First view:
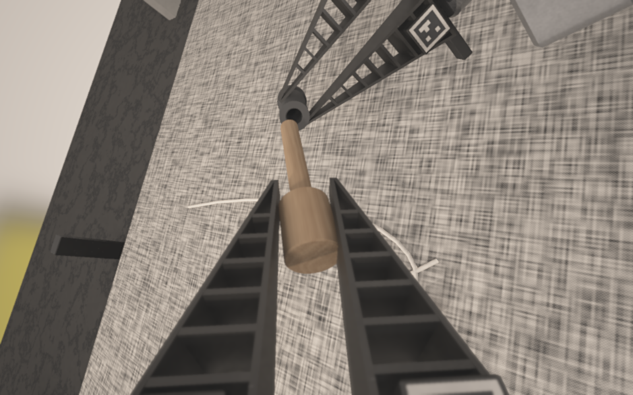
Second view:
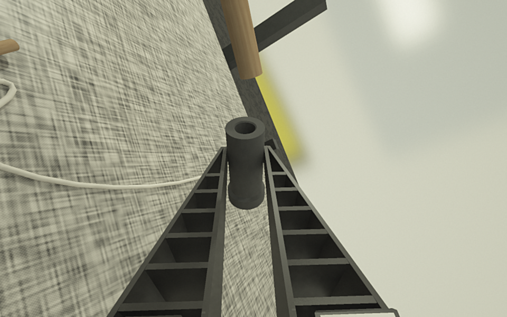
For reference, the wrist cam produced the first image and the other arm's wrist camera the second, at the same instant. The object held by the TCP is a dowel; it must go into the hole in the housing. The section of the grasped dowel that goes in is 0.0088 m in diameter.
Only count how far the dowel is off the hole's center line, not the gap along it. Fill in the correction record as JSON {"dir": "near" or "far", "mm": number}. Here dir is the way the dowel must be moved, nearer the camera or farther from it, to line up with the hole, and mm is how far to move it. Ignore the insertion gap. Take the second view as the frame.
{"dir": "near", "mm": 2.3}
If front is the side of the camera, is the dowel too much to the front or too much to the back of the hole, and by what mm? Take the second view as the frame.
Too much to the back, 2.3 mm.
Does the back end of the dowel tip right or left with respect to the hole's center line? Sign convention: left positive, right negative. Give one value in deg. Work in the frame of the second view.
13
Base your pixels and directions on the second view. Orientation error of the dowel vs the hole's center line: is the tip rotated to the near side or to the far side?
near side
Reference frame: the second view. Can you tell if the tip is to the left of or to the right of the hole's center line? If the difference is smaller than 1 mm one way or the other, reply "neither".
right
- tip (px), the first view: (289, 127)
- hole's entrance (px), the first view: (294, 116)
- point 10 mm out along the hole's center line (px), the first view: (295, 121)
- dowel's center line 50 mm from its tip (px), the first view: (302, 197)
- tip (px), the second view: (251, 75)
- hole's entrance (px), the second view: (245, 127)
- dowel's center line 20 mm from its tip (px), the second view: (237, 15)
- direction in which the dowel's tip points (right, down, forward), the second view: [0.23, 0.82, 0.53]
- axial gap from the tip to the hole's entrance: 22.0 mm
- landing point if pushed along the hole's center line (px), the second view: (251, 124)
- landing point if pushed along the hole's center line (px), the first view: (288, 116)
